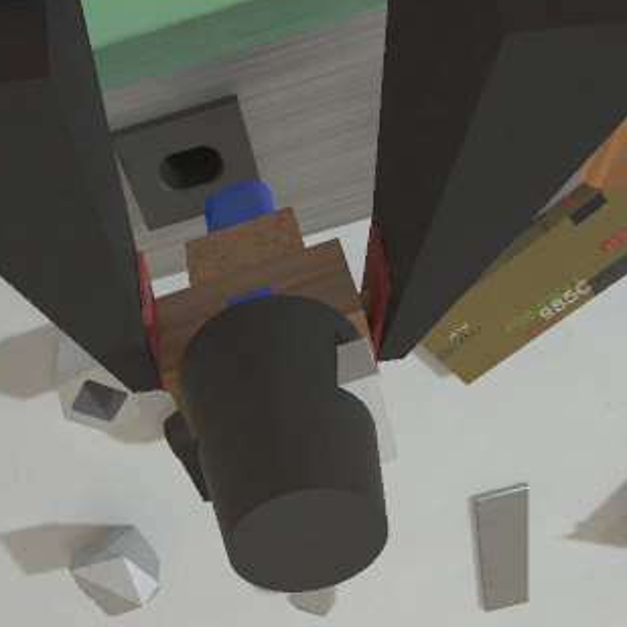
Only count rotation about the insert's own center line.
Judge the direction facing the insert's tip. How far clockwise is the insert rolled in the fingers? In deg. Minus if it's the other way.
13

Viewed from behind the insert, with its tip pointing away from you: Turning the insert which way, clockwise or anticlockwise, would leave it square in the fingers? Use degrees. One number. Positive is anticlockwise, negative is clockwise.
-13
